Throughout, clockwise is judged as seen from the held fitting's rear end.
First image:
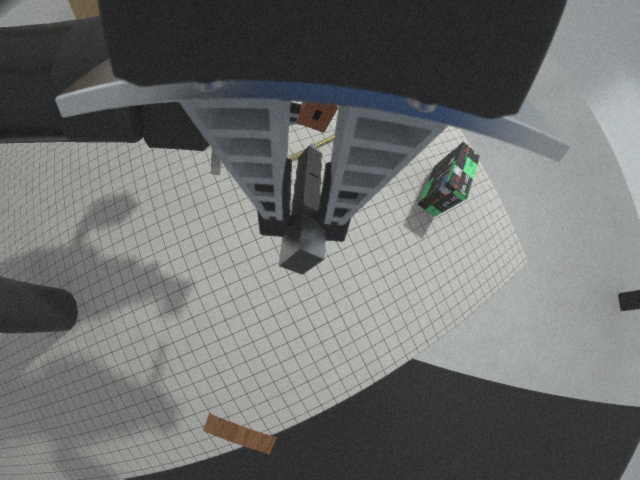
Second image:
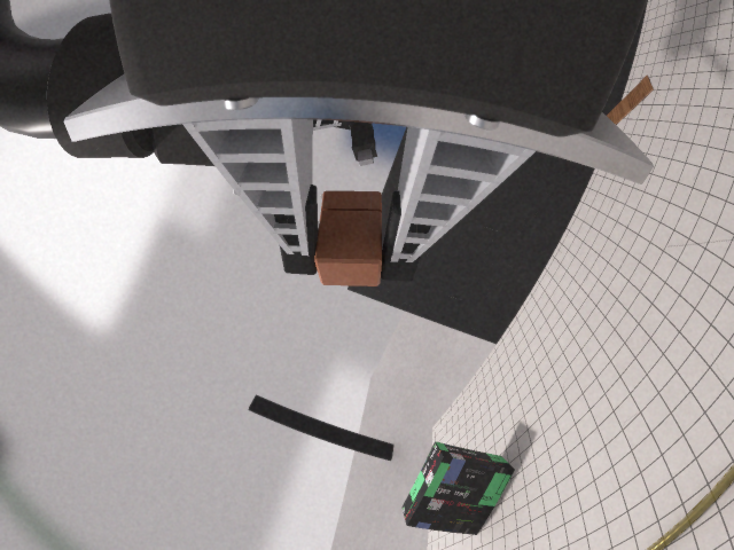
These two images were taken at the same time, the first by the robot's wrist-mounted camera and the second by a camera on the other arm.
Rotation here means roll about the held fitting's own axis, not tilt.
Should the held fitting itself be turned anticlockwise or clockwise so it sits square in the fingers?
anticlockwise
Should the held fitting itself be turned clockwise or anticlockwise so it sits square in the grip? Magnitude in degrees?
anticlockwise, 30°
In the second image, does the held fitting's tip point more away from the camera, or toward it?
toward
